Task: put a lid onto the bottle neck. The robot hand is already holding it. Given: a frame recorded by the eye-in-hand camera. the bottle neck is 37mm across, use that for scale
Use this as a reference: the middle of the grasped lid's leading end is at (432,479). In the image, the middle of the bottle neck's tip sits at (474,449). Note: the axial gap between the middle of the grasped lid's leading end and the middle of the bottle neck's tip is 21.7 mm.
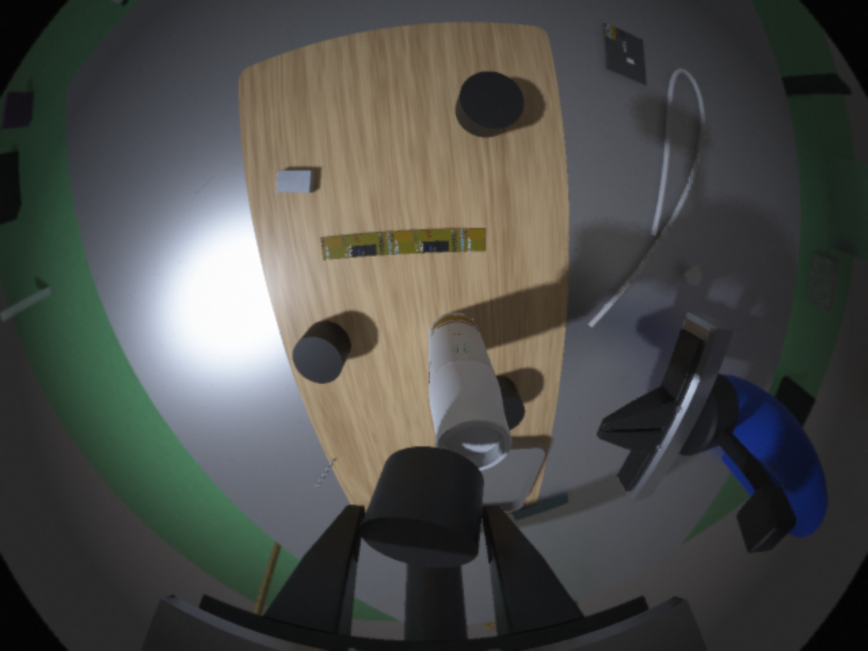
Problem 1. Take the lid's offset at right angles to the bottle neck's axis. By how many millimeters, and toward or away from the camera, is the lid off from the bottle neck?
7.2 mm toward the camera.

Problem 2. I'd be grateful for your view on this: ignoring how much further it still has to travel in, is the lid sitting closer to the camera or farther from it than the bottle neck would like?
closer

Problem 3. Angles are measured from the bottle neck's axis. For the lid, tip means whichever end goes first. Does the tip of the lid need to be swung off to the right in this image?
No.

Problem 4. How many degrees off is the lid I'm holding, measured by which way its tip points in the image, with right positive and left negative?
11°
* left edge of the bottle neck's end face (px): (437,453)
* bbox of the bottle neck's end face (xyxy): [437, 422, 510, 471]
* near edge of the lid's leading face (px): (426,445)
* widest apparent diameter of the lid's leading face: 101 px
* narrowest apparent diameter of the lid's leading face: 58 px
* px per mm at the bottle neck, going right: 2.1
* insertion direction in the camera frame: [-0.02, -0.40, 0.92]
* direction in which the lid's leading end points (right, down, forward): [0.16, -0.40, 0.90]
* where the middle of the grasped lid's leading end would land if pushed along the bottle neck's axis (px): (431,443)
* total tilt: 11 deg
